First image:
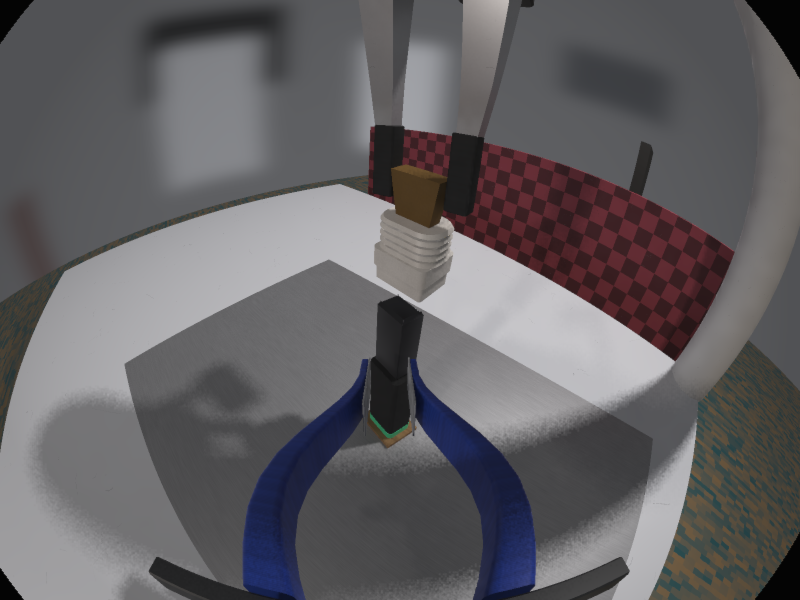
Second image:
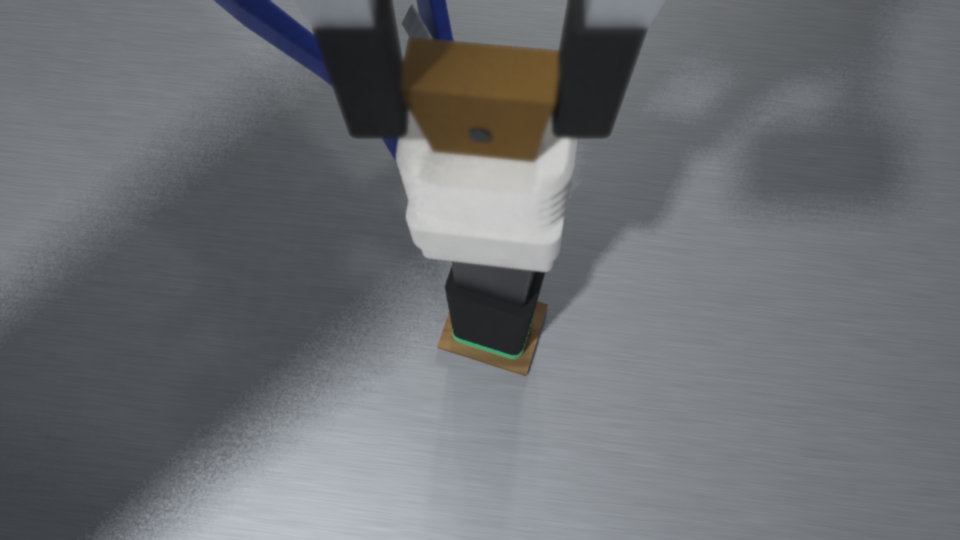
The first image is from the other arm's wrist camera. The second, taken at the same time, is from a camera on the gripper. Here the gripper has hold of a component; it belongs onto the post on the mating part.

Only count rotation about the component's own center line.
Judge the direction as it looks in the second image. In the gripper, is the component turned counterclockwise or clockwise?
Clockwise

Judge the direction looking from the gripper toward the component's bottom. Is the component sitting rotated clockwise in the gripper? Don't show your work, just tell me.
Yes

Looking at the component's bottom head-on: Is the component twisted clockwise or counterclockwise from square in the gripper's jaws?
Counterclockwise

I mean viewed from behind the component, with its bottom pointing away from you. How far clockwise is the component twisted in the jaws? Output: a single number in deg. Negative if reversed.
+8
